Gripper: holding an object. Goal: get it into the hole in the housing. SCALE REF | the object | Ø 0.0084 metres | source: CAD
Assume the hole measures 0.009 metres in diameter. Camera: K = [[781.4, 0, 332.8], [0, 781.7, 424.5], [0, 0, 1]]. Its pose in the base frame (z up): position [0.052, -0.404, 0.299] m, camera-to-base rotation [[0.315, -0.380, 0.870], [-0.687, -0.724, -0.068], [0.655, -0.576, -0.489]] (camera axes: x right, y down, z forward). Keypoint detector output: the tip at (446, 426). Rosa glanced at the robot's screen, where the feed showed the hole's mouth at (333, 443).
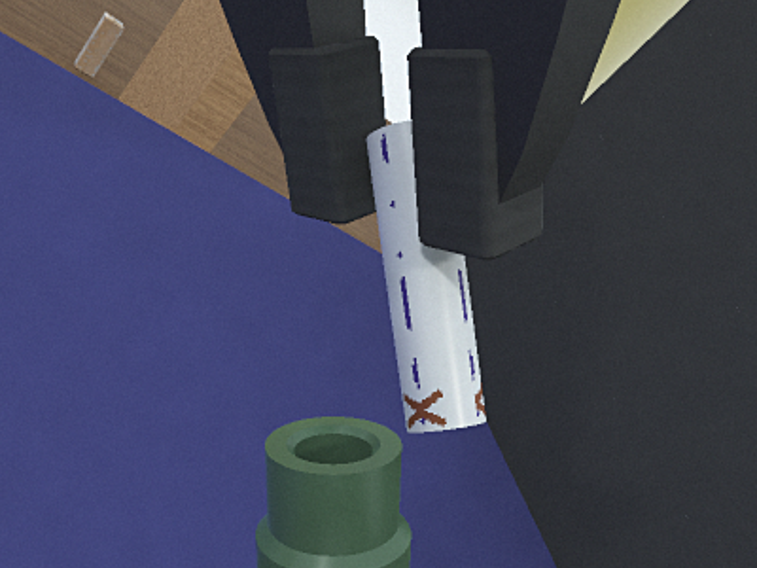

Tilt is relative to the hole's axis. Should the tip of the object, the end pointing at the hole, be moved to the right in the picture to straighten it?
No

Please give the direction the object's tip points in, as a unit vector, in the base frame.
[-0.27, -0.82, -0.51]

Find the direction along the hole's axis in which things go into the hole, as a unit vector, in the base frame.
[0.00, -0.69, -0.72]

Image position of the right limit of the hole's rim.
(373, 444)

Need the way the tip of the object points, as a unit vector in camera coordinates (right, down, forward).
[0.14, 0.99, 0.06]

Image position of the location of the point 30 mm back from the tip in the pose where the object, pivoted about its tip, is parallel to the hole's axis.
(465, 124)

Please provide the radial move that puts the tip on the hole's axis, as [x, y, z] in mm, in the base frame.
[0.3, 9.2, -8.8]

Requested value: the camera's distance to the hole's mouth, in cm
8.9 cm

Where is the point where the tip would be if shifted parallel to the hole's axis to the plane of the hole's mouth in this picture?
(444, 460)

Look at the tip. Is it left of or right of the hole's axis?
right

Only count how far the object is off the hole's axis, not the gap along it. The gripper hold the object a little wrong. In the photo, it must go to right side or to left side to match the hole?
Left side

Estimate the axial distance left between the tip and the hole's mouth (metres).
0.0040 m

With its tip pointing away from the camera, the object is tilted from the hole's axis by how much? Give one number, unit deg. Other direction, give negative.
-19.3

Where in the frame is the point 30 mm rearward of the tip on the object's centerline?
(407, 141)

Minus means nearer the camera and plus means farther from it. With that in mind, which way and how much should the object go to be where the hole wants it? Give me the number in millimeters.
+3.3 mm

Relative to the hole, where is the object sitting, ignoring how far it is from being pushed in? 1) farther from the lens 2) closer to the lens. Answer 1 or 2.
2

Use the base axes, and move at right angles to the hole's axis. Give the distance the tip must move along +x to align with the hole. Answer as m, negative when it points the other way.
+0.0003
